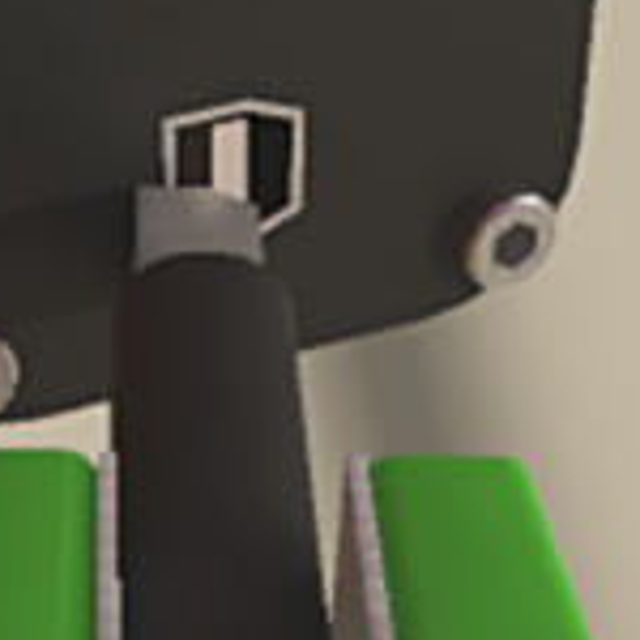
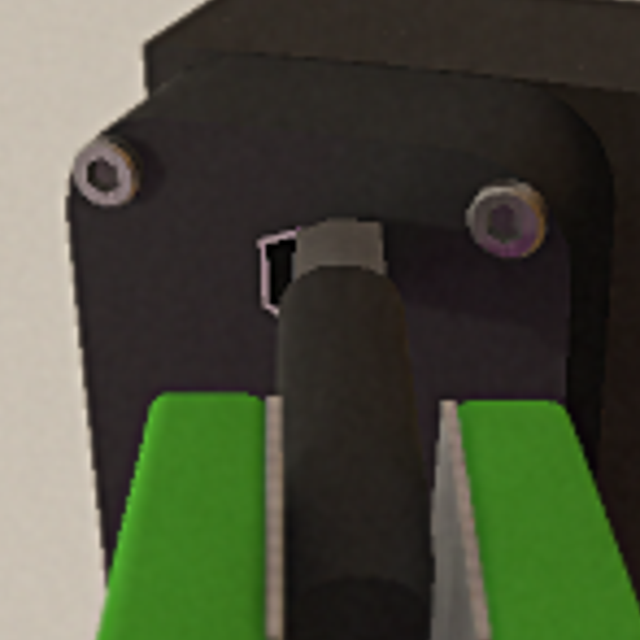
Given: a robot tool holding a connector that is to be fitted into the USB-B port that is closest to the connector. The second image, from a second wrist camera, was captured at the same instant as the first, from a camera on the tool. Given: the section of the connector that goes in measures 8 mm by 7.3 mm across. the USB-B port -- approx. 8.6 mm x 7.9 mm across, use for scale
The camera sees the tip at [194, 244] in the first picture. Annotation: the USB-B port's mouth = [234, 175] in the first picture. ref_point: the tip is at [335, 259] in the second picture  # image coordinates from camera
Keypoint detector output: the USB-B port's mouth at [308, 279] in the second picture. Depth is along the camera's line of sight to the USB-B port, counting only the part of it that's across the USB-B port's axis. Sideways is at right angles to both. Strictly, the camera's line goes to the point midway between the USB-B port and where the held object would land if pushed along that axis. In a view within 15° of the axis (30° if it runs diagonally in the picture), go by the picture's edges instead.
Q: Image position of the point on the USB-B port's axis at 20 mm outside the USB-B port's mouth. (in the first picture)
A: [380, 339]

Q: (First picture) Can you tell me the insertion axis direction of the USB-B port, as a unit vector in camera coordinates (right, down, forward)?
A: [-0.34, -0.60, 0.72]

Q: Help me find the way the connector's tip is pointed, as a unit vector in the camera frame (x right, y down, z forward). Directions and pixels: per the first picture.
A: [0.03, -0.61, 0.79]

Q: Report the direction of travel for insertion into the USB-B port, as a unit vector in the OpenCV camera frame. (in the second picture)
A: [0.40, -0.53, 0.75]

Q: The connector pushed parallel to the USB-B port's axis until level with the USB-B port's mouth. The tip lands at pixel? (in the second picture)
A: [341, 252]

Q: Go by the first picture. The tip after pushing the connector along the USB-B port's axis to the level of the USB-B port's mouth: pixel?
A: [185, 232]

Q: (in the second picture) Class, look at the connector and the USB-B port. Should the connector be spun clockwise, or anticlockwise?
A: anticlockwise

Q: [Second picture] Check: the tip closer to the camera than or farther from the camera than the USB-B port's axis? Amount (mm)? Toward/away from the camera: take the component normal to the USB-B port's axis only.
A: closer, 4.5 mm

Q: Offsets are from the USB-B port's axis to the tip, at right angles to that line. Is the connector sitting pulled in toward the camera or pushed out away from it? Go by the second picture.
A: Pulled in toward the camera, 4.5 mm.

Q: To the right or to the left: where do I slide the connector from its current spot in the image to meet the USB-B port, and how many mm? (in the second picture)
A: To the left, 0.7 mm

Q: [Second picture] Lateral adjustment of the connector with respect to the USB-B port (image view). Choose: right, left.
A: Left

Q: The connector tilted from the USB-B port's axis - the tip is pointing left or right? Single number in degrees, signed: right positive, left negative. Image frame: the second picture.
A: -19.1

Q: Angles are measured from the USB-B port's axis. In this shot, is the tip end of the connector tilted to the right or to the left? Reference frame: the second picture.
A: It's tilted to the left.

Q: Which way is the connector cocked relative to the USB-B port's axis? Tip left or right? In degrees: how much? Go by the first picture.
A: right, 15.8°

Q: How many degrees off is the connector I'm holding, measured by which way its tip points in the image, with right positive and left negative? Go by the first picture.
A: 15.8°
